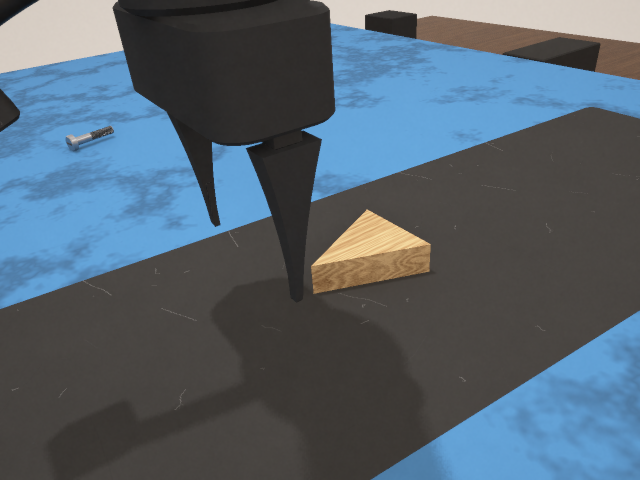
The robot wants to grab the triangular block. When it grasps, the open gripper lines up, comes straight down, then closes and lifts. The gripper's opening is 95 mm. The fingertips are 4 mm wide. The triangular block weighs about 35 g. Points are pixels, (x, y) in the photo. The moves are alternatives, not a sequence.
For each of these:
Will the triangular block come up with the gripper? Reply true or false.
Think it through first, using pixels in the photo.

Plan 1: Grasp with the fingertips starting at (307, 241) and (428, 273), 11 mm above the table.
Way in: clear.
The fingers overlap it by 12 mm from their tips.
Width at the pads: 36 mm
Once gripped, the pads press on it about 25° from head-on.
Weight: about 35 g
Center of mass: (370, 251), 7 mm horizontally from the middle of where it's gripped
The pads can hold that.
Answer: true

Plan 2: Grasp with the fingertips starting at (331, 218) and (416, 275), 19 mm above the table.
Way in: clear.
The fingers overlap it by 4 mm from their tips.
Width at the pads: 44 mm
Once gripped, the pads press on it about 25° from head-on.
Weight: about 35 g
Center of mass: (370, 251), 1 mm horizontally from the middle of where it's gripped
The pads can hold that.
Answer: true

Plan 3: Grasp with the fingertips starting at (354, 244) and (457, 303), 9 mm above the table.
Way in: a finger hits the triangular block at (351, 229).
Answer: false

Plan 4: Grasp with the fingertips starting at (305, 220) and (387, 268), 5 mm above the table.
Way in: a finger hits the triangular block at (389, 246).
Answer: false

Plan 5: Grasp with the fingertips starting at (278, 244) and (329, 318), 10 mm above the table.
Way in: clear.
Between the pads: nothing. They close 3 mm to the side of it.
Answer: false
